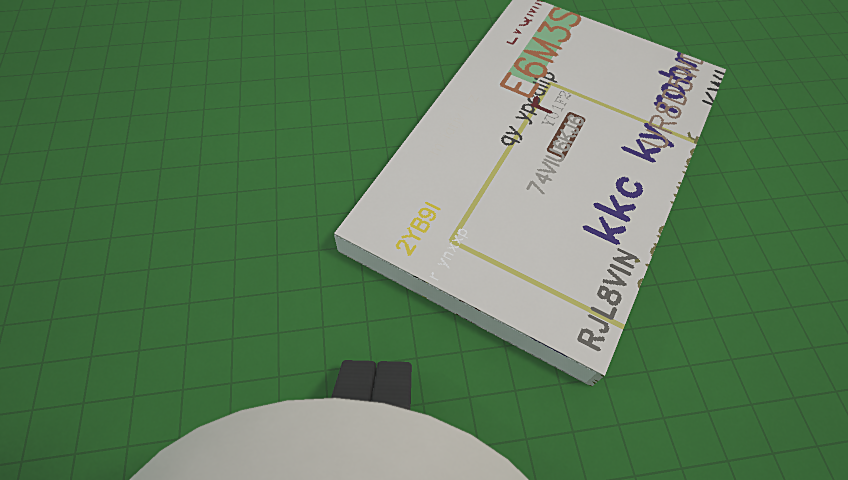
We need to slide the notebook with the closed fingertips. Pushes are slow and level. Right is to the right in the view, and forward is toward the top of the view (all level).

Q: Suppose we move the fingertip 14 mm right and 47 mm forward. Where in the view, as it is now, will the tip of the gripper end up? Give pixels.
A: (424, 234)

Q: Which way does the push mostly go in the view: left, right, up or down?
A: up

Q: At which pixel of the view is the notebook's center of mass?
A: (548, 153)

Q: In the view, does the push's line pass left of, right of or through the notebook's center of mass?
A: Left of it

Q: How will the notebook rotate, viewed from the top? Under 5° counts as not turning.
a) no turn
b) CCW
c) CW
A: c

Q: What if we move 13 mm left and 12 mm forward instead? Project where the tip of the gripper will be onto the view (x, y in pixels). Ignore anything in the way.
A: (334, 334)

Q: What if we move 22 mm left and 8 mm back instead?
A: (296, 401)

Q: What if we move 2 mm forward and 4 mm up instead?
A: (376, 361)

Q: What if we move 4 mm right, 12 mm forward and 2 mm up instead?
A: (390, 331)
